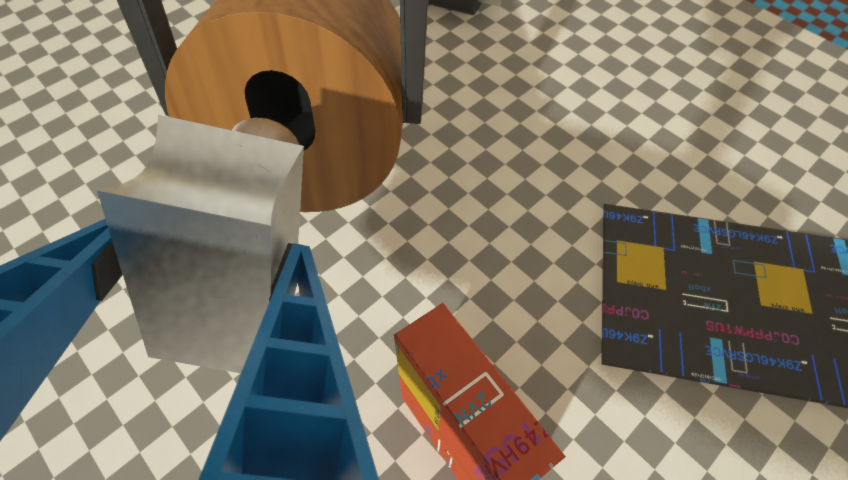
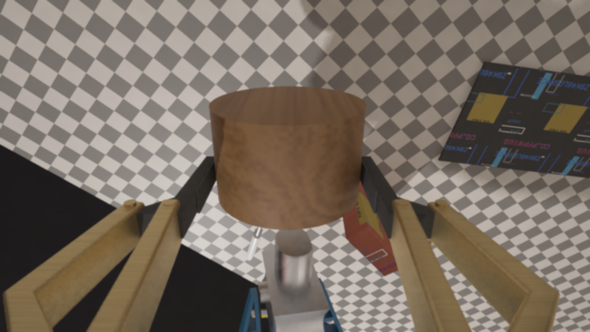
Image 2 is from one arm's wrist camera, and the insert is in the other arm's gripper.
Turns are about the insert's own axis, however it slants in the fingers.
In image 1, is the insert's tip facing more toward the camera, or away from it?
Away

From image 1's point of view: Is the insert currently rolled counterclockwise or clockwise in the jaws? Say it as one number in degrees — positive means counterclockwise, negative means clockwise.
0.0

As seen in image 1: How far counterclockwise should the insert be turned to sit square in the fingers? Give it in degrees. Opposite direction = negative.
0.0
